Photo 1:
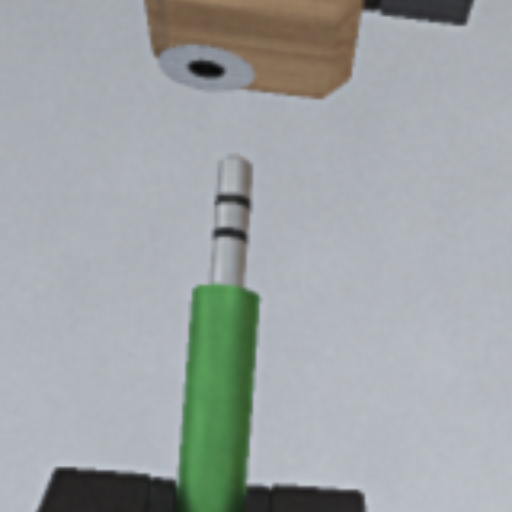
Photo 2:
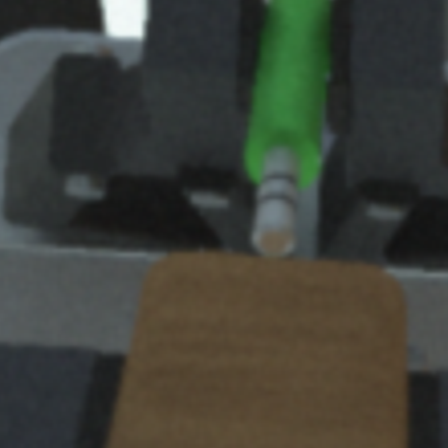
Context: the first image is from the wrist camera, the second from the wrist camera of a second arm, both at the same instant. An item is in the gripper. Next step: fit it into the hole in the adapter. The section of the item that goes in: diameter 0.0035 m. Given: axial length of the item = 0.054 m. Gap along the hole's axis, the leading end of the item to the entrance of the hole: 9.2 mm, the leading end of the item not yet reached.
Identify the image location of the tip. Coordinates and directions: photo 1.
(236,160)
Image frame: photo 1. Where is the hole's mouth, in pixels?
(206,68)
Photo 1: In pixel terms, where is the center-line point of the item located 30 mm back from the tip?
(214,452)
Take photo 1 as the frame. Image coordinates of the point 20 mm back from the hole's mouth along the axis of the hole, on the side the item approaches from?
(191,260)
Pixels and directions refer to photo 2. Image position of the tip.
(273,242)
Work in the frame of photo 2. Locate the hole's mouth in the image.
(220,300)
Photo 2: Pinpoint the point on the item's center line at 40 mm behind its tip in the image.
(296,35)
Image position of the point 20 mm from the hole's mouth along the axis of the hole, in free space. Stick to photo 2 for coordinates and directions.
(239,175)
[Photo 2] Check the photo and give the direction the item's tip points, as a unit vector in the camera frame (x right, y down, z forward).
[0.07, 0.64, -0.76]
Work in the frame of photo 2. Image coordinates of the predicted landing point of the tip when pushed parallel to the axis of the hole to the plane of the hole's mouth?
(266,303)
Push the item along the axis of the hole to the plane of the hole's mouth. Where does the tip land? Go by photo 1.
(242,73)
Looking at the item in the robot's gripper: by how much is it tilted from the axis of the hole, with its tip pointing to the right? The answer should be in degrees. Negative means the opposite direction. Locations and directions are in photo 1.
0
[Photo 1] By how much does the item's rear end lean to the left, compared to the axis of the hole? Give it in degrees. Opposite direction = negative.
0
